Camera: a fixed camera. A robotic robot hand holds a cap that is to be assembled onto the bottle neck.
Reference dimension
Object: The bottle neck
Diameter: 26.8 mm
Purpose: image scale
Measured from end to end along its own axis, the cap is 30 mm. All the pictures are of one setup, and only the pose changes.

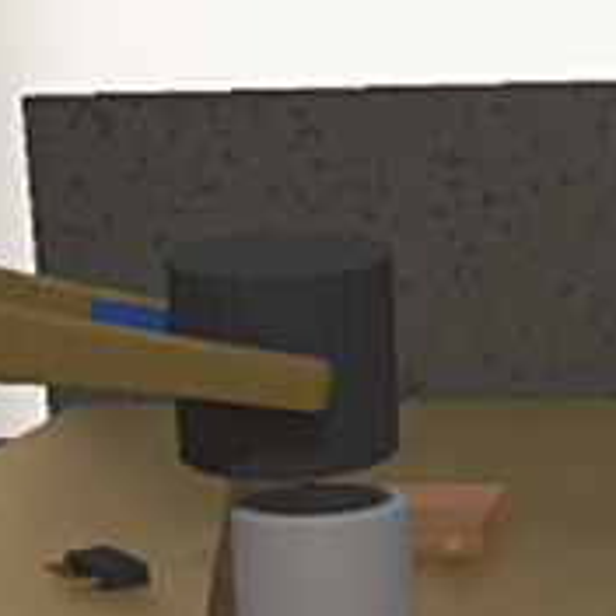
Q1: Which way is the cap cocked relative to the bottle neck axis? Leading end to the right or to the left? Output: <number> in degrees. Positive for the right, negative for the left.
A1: 0
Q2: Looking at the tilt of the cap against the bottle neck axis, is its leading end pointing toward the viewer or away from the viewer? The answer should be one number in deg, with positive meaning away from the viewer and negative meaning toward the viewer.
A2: +6
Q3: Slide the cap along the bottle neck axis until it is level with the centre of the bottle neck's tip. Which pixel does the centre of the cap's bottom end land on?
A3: [292, 493]
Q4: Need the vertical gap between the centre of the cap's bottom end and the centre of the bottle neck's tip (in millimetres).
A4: 6.9

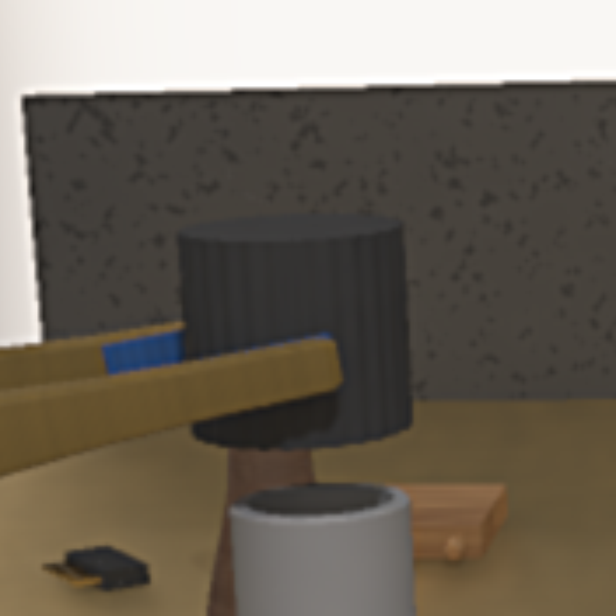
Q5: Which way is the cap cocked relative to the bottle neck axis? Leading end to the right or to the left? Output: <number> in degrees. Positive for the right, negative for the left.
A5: 0
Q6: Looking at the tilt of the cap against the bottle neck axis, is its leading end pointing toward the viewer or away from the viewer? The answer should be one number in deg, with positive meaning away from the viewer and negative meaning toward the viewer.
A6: +1
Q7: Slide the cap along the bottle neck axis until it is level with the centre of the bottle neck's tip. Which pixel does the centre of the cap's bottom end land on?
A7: [306, 495]
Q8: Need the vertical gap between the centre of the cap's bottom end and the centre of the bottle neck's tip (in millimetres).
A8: 10.5

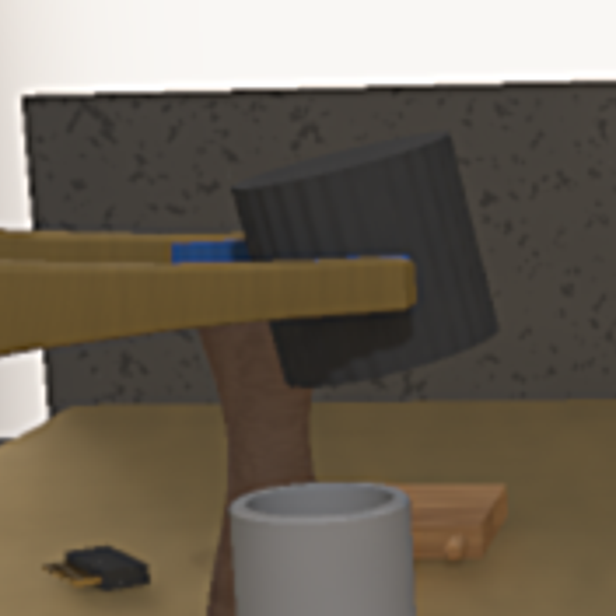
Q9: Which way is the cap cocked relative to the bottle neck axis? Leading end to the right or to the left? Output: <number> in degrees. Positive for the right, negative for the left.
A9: +12
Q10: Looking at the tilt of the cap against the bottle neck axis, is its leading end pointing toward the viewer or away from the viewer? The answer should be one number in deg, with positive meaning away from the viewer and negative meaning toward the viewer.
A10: +1
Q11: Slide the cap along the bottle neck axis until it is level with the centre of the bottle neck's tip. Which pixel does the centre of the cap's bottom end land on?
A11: [399, 488]
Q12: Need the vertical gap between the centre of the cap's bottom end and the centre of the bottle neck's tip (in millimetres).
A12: 20.4

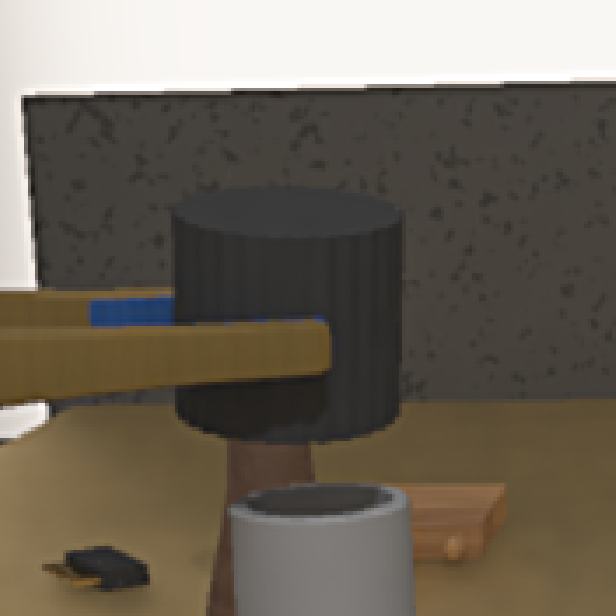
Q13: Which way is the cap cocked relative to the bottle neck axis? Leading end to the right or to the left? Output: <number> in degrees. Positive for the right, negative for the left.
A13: -3
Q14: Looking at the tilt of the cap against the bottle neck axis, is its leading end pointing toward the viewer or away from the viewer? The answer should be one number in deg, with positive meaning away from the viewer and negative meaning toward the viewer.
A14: +8
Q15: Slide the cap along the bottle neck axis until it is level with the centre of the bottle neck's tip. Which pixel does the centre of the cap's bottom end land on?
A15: [293, 500]
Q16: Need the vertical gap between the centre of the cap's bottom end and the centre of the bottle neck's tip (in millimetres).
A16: 13.8

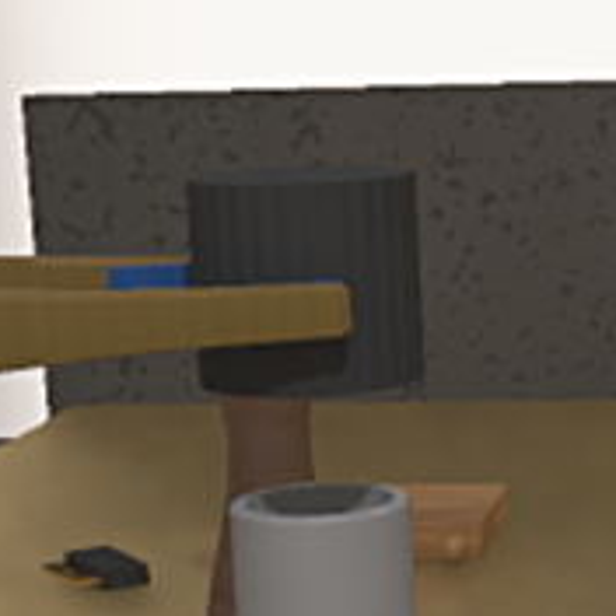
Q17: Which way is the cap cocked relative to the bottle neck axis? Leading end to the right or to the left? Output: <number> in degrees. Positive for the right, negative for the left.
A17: 0
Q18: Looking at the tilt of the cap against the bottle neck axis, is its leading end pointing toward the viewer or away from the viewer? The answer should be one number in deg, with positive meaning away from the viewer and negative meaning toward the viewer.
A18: 0
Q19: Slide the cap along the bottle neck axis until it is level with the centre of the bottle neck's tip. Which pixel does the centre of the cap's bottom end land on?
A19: [319, 500]
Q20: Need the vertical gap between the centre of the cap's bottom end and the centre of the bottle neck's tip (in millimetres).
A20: 18.2

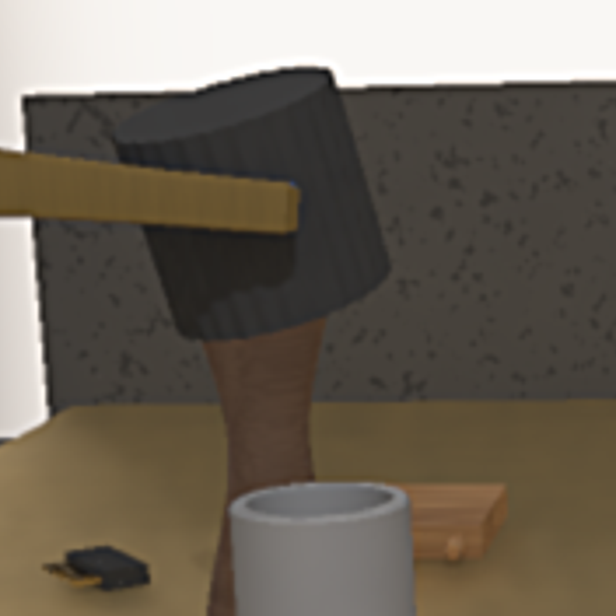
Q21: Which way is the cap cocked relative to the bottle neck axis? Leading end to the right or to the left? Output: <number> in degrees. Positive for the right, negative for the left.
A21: +14
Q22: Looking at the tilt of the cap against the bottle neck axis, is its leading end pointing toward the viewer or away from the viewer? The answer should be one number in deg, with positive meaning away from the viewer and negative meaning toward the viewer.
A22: +9
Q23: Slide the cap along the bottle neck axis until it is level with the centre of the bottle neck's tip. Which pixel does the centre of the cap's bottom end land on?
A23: [296, 495]
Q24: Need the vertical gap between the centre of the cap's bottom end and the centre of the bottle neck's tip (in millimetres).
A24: 30.0

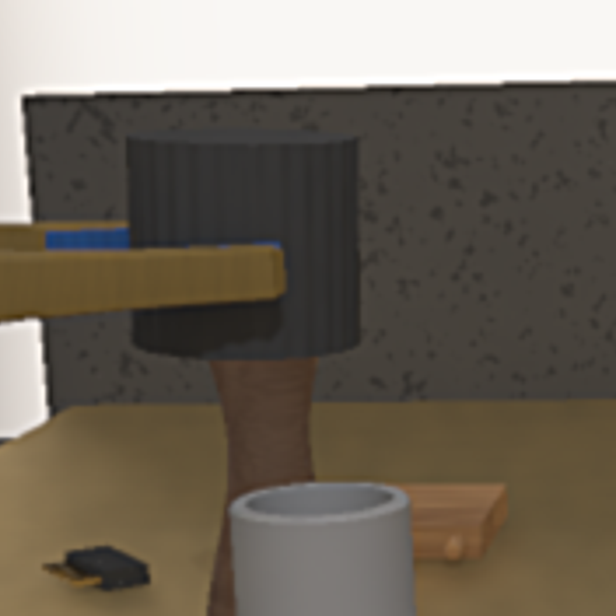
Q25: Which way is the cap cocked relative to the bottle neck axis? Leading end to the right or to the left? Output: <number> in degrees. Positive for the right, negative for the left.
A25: -3
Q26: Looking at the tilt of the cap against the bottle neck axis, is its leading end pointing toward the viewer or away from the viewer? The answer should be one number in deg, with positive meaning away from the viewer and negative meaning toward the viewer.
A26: +1
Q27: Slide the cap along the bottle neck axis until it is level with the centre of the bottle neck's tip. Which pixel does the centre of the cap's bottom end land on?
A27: [256, 503]
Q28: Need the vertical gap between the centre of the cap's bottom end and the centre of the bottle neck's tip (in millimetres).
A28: 24.1

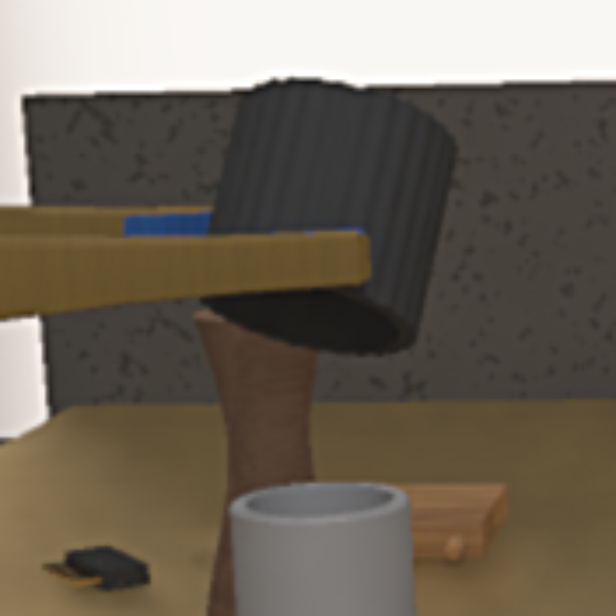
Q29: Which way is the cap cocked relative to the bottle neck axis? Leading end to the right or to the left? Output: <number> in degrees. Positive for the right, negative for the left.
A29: -15
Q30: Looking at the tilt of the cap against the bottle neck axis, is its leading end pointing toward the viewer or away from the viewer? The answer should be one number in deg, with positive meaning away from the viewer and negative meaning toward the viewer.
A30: -26
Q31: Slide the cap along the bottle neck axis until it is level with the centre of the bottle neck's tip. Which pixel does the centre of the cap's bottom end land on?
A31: [316, 503]
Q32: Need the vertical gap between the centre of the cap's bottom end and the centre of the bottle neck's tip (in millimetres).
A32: 28.0
